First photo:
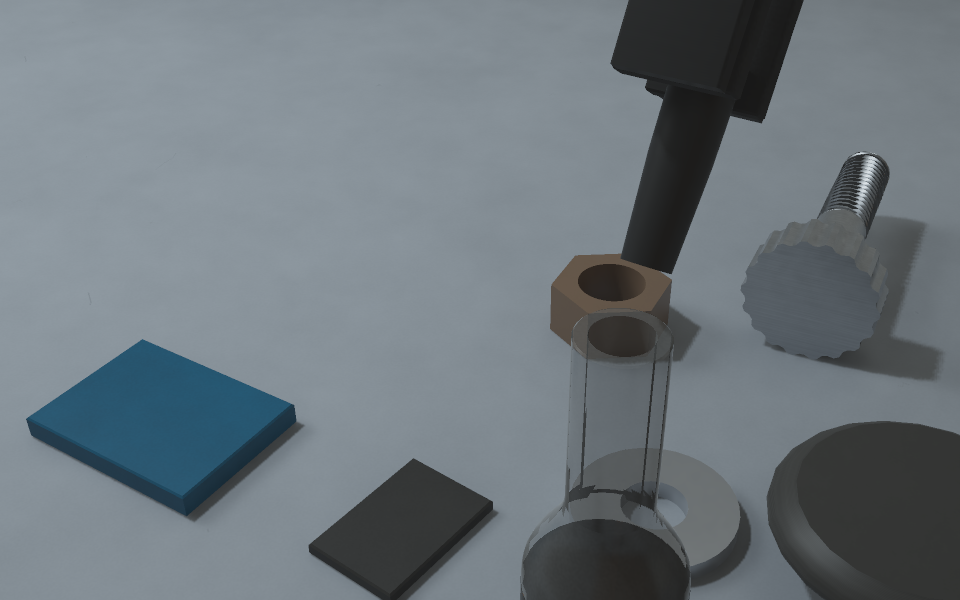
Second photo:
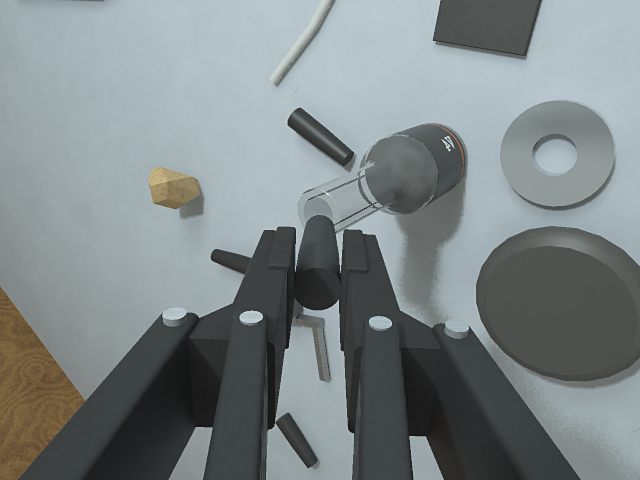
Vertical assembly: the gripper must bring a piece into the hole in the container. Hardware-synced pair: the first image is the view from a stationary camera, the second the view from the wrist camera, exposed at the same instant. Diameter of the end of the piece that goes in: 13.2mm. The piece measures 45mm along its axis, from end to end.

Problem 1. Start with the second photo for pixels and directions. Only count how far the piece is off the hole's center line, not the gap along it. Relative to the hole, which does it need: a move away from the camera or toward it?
away

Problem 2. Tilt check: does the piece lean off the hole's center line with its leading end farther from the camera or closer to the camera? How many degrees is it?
Farther, 28°

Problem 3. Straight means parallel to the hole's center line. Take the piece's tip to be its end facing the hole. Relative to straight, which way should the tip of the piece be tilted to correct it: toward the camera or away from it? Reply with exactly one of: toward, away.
toward

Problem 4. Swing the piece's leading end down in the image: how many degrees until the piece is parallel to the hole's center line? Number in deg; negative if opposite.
19

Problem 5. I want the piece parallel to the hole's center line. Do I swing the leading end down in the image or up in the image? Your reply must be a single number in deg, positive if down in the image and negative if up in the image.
19

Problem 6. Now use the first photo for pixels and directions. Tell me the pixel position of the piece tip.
(645, 266)

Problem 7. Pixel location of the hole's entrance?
(622, 335)

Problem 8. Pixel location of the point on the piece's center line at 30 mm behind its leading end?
(692, 121)

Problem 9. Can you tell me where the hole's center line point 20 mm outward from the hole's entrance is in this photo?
(628, 251)

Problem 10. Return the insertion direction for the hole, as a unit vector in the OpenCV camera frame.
[0.01, 0.82, 0.57]

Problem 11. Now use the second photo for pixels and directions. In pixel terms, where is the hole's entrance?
(317, 214)

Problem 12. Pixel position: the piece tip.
(319, 228)

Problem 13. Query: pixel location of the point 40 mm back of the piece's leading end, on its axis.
(317, 281)

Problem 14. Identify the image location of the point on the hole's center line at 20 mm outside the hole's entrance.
(286, 229)

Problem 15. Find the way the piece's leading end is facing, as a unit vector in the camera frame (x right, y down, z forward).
[0.02, -0.40, 0.91]

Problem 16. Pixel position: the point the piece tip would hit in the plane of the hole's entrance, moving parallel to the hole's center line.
(337, 219)

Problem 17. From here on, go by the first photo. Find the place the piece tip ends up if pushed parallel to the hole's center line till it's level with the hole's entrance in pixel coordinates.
(641, 314)
